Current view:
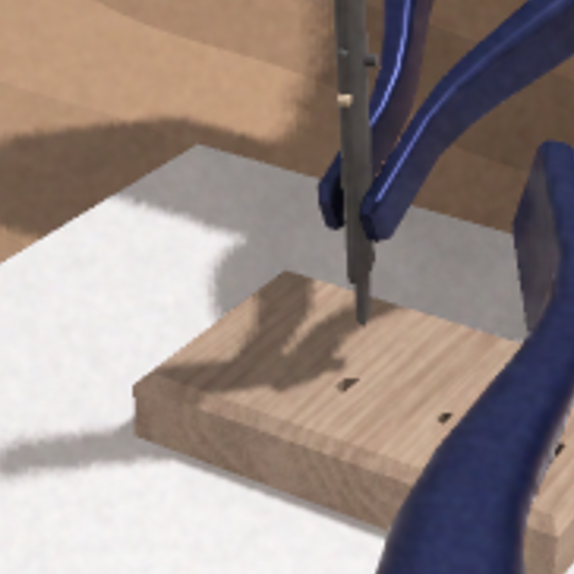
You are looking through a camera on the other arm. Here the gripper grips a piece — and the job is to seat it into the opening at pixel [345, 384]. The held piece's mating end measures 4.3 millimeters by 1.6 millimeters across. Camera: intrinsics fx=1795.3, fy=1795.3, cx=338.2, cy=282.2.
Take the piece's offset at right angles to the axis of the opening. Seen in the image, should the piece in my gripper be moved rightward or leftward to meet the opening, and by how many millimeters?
Leftward, 2.1 mm
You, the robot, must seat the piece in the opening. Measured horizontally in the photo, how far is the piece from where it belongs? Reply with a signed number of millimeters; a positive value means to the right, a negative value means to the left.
+2.1 mm
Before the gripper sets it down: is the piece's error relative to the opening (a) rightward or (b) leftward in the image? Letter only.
a
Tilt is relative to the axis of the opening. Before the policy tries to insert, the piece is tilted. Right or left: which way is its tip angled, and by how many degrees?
Right, 4.5 degrees
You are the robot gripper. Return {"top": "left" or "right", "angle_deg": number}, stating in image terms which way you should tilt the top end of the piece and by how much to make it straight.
{"top": "right", "angle_deg": 4.5}
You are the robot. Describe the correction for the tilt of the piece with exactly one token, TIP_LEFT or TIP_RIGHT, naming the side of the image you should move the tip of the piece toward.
TIP_LEFT
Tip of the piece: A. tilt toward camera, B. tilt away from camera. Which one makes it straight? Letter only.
A
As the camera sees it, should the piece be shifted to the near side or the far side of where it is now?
the near side
